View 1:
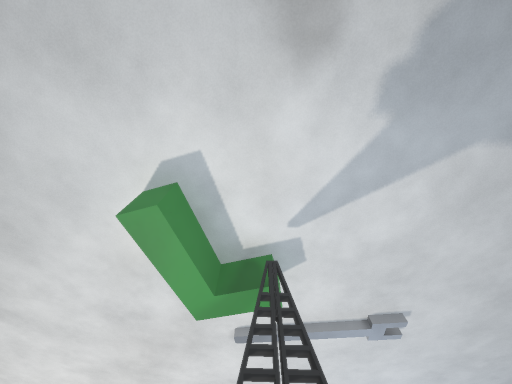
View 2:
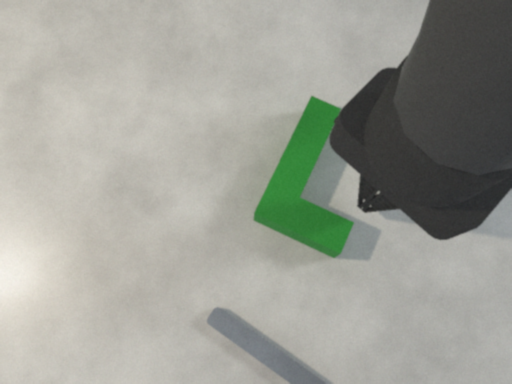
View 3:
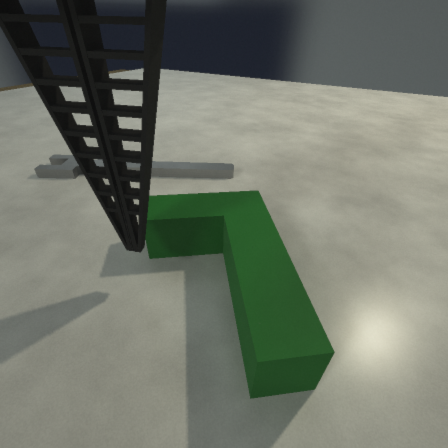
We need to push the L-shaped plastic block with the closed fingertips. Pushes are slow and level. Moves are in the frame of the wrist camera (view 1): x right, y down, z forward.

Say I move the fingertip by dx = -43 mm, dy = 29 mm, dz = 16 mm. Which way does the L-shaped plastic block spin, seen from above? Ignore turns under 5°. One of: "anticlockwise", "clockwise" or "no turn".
clockwise

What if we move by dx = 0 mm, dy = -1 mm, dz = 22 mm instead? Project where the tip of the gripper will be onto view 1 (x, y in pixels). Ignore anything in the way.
(269, 251)
